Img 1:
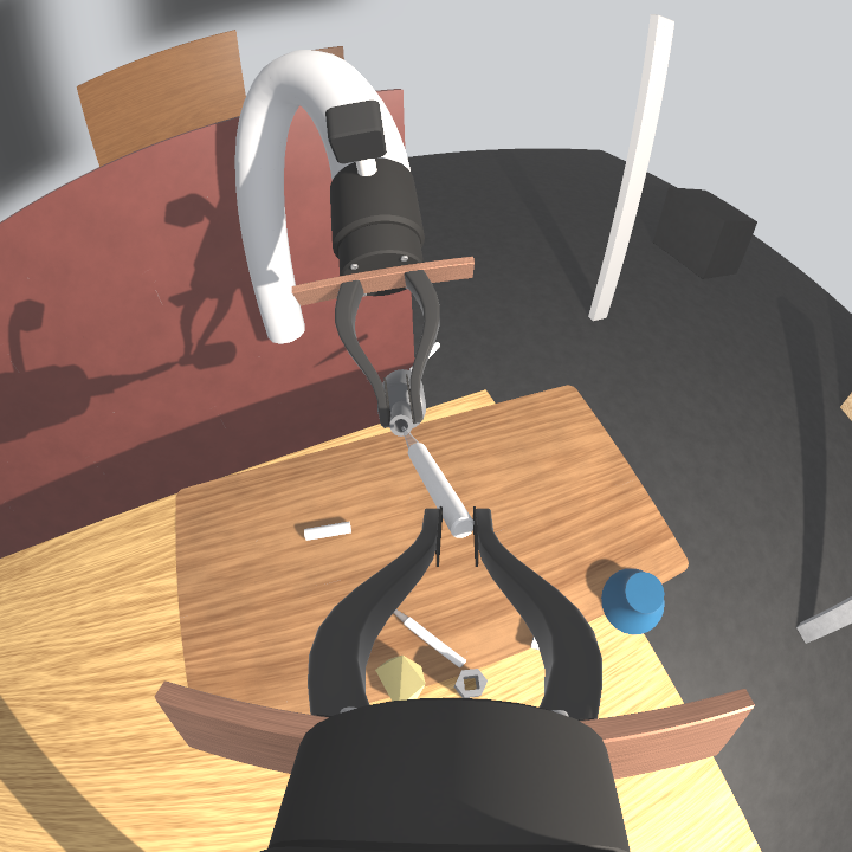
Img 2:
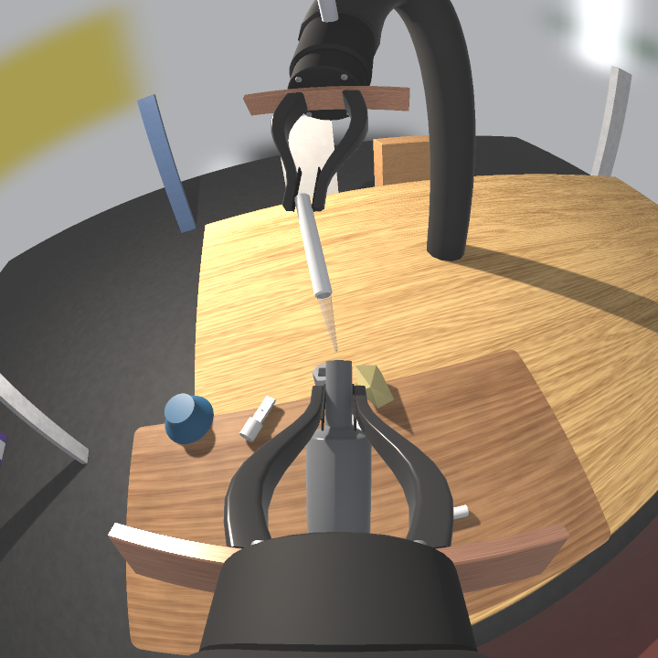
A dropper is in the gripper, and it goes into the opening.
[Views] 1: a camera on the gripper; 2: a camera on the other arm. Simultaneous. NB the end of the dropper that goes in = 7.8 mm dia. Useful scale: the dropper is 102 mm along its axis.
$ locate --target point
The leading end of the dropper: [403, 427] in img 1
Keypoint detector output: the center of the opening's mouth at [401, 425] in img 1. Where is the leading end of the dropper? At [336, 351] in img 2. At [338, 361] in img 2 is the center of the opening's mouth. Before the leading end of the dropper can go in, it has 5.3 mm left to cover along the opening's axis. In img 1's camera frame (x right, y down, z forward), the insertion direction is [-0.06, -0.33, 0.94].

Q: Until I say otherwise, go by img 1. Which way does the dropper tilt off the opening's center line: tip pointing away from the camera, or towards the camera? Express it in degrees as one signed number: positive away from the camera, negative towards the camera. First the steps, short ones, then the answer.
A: Tip at [403, 427]
50 mm back along its center line: [426, 467]
If it were straight, that would be at [402, 461]
The difference has a component of 6.4 px away from the camera
At about 1.93 px/mm, that's 6.4 / 1.93 = 3.3 mm
Its rear end leans asin(3.3 / 50) = 4° that way, so its tip points towards the camera
So: -4
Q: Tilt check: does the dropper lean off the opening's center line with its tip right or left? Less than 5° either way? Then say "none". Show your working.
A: Tip at [403, 427]
50 mm back along its center line: [426, 467]
If it were straight, that would be at [402, 461]
The difference has a component of 24.4 px right
At about 2.1 px/mm, that's 24.4 / 2.1 = 11.6 mm
Its rear end leans asin(11.6 / 50) = 13° that way, so its tip points left
So: left
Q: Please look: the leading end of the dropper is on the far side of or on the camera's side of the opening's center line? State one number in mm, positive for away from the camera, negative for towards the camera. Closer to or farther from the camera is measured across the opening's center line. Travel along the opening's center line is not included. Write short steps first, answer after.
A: Img 1: tip at [403, 427], opening at [401, 425]
Img 2: tip at [336, 351], opening at [338, 361]
Let g be the gap along the axis, d the offset away from img 1's camera, and s the offset to the right in img 1
s ≈ 1.2 mm
In img 1 it looks 1.1 mm out along the axis: 0.31 g + 0.95 d - 0.01 s = 1.1
In img 2 it looks 5.3 mm out along the axis: 1.0 g - 0.09 d - 0.02 s = 5.3
Solving: g = 5.3 mm, d = -0.6 mm
So: -0.6
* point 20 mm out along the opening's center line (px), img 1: [400, 437]
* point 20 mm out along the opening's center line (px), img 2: [338, 322]
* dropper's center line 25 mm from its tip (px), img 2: [326, 306]
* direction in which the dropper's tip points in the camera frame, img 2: [0.21, 0.94, -0.27]
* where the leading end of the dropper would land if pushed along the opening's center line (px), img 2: [336, 361]
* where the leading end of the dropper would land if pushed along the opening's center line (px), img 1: [403, 424]
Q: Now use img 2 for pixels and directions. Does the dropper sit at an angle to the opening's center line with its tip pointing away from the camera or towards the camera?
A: towards
